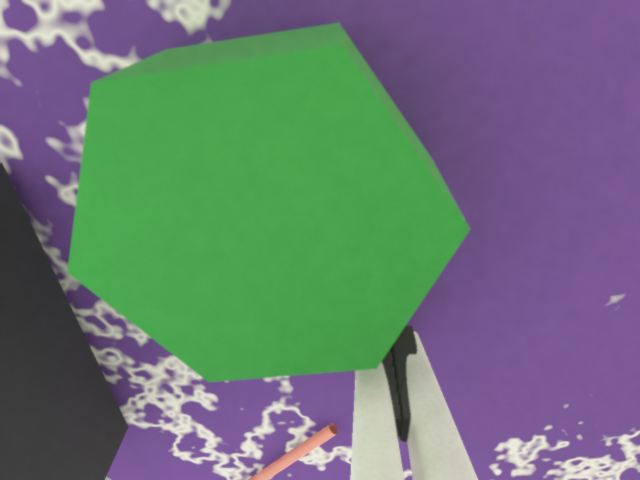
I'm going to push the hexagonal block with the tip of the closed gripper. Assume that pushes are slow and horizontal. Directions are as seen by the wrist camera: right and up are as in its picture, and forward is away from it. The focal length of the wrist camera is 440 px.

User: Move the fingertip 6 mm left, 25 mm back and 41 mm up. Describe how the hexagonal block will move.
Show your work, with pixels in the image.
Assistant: The push goes from [386, 336] to [378, 179].
In the image, it goes mostly up.
The center of mass is at [271, 209]. Projected to the push's height, it's at [277, 186].
The push's line passes right of the center of mass.
Pushing up, right of the center of mass, turns it counterclockwise.
Answer: It slides, and turns counterclockwise by about 30° (seen from above).
